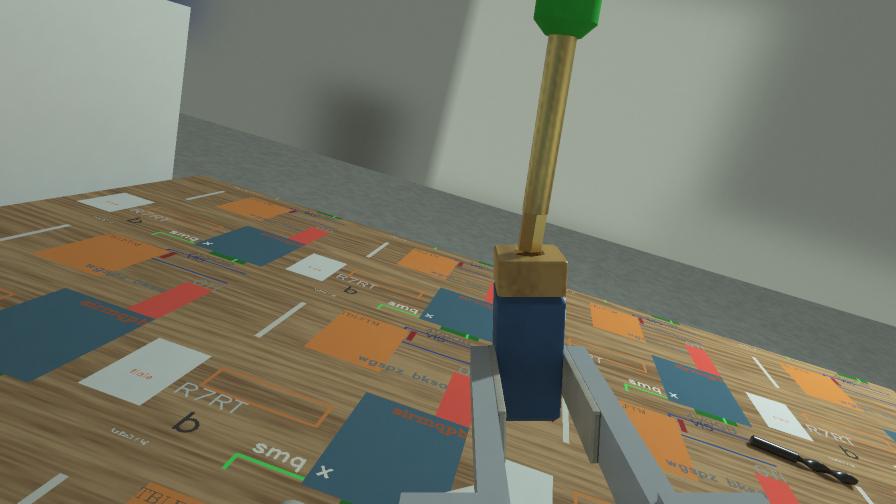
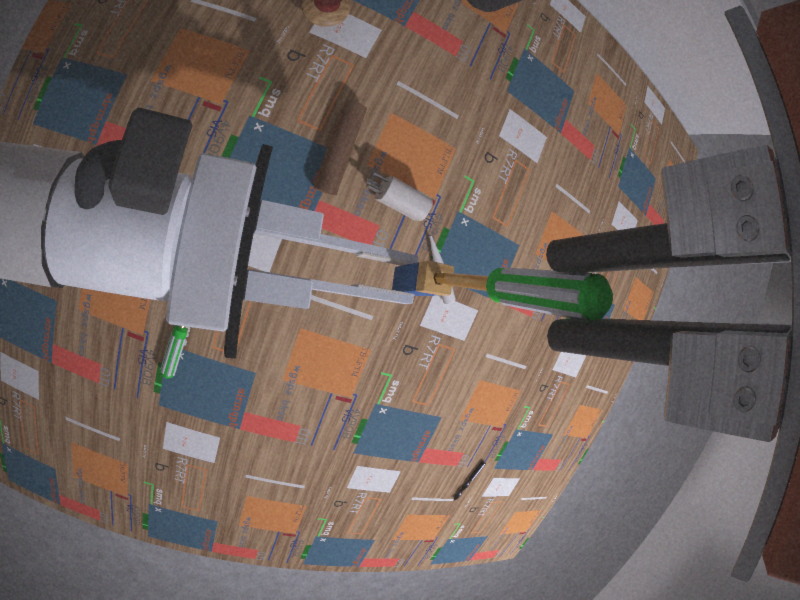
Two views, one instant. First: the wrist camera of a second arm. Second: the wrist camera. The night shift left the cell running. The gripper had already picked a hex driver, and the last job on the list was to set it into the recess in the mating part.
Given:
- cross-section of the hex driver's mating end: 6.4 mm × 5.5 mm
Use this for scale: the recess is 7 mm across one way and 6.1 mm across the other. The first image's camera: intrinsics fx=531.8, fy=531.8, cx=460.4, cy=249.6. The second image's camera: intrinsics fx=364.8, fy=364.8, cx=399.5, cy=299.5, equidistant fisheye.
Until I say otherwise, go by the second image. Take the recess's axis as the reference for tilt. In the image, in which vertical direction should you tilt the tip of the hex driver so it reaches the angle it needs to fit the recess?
Down

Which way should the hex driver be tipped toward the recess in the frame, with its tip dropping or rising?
dropping

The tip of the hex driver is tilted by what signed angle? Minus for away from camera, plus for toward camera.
-4.2°

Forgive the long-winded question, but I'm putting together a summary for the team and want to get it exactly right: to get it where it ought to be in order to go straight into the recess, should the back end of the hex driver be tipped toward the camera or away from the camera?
Away

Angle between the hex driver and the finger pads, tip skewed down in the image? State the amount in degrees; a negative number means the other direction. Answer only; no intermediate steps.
-6.1

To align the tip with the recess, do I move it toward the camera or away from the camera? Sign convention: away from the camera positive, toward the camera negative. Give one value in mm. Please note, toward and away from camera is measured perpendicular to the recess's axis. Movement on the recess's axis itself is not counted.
-0.1
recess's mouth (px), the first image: x=529, y=252
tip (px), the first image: x=528, y=250
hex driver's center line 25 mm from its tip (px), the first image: x=544, y=150
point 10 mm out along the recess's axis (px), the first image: x=530, y=213
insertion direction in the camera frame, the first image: [0.00, 0.97, 0.24]
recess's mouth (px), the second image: x=439, y=278
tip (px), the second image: x=440, y=278
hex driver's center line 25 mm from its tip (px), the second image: x=464, y=280
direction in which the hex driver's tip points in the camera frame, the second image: [-0.37, -0.11, 0.92]
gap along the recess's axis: 0.5 mm
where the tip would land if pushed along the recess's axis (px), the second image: x=439, y=278
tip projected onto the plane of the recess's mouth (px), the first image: x=528, y=252

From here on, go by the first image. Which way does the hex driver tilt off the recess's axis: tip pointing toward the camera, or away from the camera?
away
